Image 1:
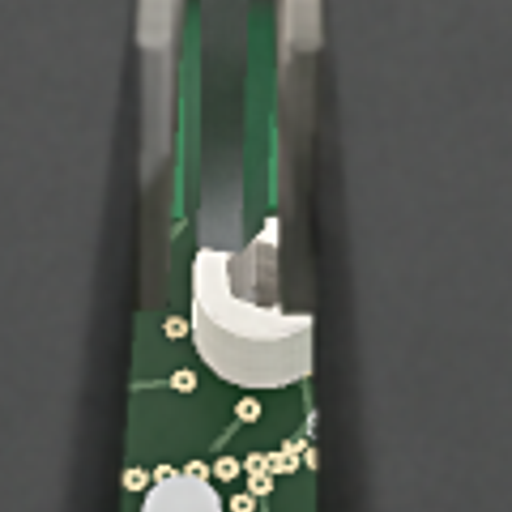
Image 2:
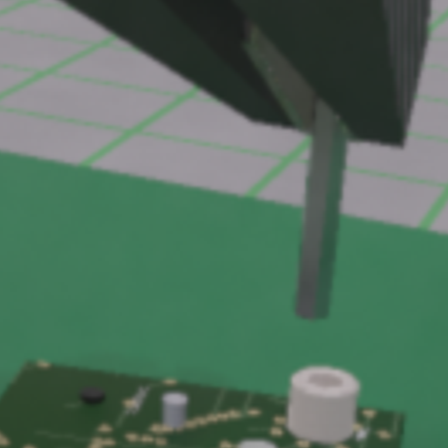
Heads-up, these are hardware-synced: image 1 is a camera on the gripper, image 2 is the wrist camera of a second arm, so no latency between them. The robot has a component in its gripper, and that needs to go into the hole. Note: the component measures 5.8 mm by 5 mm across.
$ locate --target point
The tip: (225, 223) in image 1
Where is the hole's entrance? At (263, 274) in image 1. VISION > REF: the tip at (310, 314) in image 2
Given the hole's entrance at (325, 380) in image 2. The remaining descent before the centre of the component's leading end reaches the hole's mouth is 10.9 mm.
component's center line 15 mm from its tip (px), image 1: (228, 103)
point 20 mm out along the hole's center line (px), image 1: (270, 124)
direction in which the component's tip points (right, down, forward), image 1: [-0.01, 0.64, 0.77]
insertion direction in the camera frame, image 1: [-0.01, 0.64, 0.77]
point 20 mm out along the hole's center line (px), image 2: (339, 253)
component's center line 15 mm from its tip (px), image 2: (321, 215)
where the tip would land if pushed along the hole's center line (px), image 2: (303, 382)
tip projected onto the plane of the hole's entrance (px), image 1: (223, 300)

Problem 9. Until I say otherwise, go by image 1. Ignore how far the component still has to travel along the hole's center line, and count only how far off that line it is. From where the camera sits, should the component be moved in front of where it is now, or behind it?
behind

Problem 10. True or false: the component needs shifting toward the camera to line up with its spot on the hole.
False

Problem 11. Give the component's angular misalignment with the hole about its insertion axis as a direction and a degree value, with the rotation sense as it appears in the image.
anticlockwise 13 deg

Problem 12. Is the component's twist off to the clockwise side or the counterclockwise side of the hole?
counterclockwise
